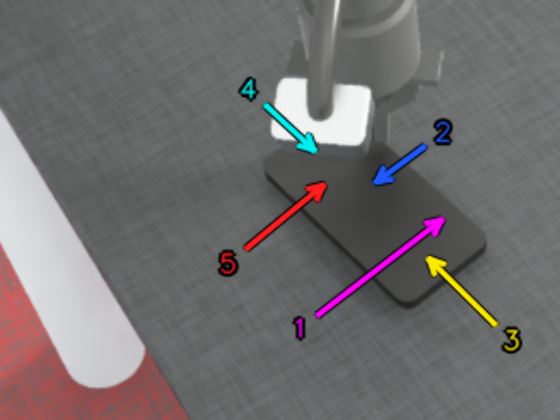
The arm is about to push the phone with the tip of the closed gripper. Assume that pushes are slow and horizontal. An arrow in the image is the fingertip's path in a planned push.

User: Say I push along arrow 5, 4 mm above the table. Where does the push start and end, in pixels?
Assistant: From (247, 248) to (323, 185)

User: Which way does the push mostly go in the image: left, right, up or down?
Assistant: right

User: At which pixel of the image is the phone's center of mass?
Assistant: (373, 204)

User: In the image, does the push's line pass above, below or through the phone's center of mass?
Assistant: Above it

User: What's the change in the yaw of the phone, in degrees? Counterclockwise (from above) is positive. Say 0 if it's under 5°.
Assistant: -19
